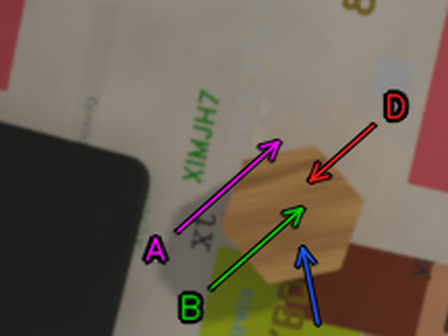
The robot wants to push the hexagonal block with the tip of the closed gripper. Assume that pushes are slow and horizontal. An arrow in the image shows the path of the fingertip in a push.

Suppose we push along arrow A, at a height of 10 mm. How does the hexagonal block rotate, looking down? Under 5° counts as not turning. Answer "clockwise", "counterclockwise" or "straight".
clockwise
